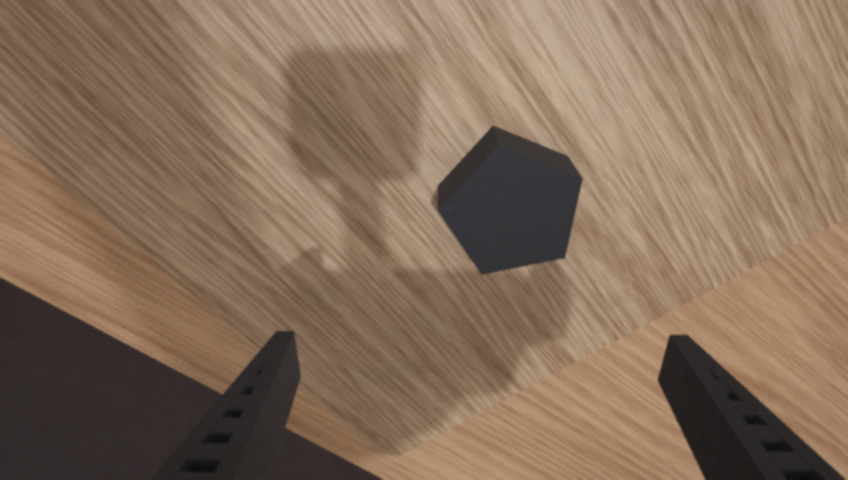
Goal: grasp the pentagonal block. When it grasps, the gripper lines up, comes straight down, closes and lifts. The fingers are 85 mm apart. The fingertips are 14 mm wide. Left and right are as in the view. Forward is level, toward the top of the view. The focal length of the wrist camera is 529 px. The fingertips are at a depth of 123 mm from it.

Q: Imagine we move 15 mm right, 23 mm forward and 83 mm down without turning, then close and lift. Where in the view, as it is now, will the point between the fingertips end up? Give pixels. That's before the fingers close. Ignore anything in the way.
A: (509, 148)

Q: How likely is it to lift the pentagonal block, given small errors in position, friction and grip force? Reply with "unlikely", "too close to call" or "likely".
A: unlikely

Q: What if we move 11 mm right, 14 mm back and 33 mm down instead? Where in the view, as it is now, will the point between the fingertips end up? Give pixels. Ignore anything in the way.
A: (507, 318)

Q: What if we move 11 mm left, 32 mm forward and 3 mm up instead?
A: (433, 242)

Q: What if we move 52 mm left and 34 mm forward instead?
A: (232, 223)

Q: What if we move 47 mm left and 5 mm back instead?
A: (281, 369)
